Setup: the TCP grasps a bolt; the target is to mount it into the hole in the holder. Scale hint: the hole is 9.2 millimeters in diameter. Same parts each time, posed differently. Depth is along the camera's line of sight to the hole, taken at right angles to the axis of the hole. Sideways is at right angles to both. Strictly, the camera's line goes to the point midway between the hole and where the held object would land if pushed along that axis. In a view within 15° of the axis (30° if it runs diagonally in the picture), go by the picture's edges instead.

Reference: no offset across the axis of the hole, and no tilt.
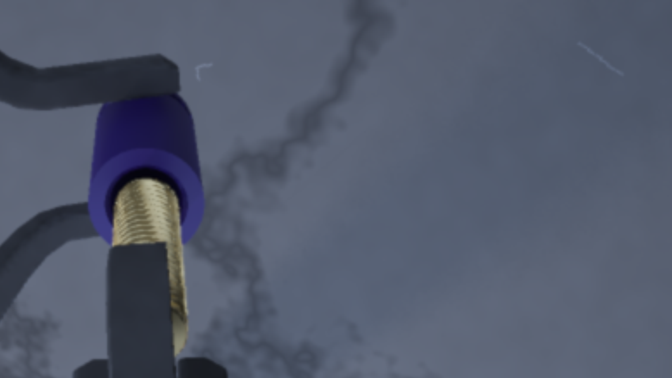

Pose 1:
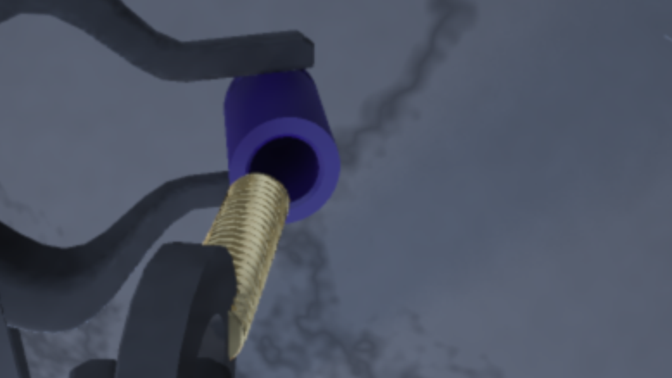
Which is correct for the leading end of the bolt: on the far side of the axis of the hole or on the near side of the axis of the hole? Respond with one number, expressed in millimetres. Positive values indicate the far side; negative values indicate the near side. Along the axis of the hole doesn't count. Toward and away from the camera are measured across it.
-1.3
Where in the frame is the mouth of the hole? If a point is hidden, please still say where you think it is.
x=284, y=173
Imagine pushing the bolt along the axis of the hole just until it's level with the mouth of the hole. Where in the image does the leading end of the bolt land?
x=253, y=170

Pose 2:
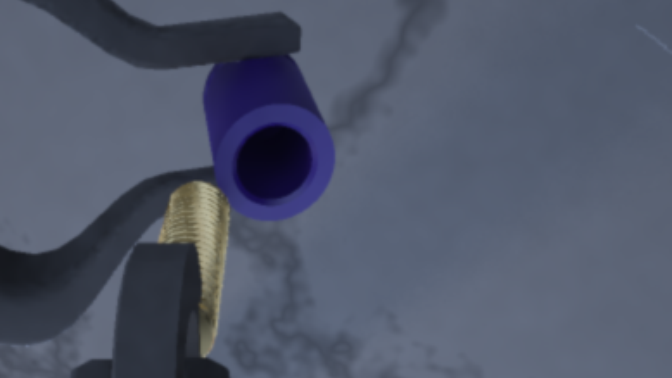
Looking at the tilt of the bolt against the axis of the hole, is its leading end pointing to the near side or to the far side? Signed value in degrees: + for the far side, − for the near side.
2.5
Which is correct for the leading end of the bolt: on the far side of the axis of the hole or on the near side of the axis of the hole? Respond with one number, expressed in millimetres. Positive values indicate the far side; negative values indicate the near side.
2.9
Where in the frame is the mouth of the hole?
x=274, y=165
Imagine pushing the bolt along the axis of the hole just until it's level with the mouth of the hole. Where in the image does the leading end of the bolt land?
x=198, y=208

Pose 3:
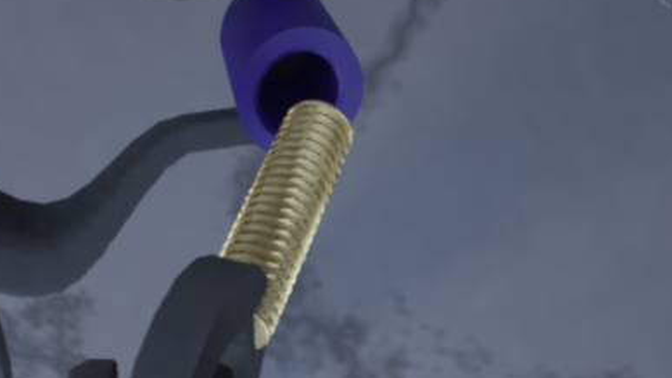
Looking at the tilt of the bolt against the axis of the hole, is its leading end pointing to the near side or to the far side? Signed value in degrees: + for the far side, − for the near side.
-8.2
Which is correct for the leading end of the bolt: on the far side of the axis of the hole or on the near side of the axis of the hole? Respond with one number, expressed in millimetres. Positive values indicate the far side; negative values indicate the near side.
1.8
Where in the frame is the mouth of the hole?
x=299, y=95
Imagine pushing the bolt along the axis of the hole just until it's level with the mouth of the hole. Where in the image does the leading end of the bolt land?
x=309, y=107

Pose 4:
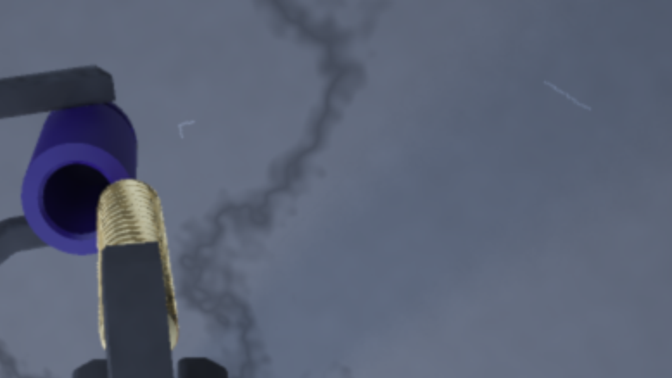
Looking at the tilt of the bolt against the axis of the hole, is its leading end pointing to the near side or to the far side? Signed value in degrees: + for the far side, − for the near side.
-5.0
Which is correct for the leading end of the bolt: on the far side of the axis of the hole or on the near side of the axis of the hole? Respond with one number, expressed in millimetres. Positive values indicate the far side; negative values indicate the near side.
-1.2
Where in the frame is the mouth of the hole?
x=78, y=201
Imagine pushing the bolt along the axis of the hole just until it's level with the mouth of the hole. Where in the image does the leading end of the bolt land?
x=129, y=199

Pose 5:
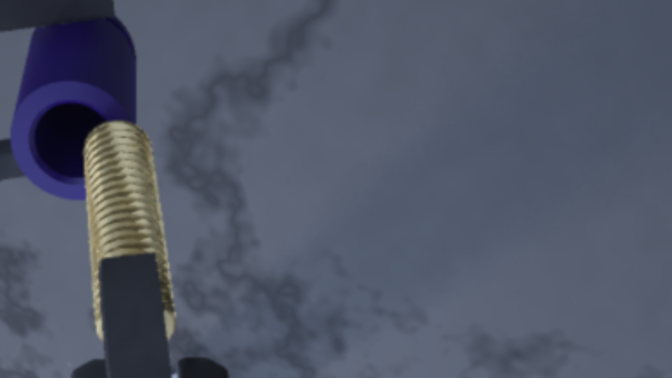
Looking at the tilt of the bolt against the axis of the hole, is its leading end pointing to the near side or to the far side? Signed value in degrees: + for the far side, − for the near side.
-8.5
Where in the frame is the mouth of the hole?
x=73, y=144
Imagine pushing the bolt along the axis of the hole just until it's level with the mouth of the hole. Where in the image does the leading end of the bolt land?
x=117, y=145

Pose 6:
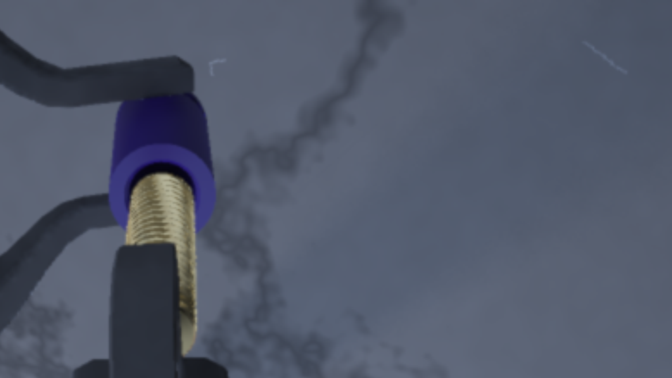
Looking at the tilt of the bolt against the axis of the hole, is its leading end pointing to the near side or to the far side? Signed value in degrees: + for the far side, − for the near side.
-0.8
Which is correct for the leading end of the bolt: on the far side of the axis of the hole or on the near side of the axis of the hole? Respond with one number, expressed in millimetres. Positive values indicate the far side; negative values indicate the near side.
-3.5
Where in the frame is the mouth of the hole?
x=162, y=196
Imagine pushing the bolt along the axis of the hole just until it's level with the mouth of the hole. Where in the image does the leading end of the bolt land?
x=161, y=171

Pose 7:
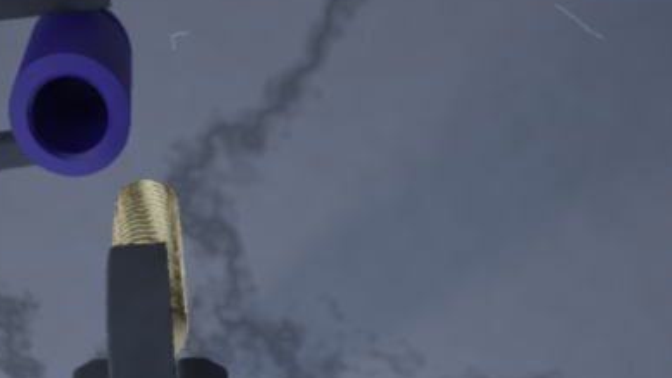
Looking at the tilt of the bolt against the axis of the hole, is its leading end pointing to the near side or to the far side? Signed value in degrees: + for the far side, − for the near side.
0.0
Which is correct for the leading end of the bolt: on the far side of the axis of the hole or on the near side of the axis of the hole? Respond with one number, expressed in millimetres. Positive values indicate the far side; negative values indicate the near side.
8.4
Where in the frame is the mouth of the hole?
x=70, y=118
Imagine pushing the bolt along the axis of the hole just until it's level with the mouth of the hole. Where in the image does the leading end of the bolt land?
x=146, y=193
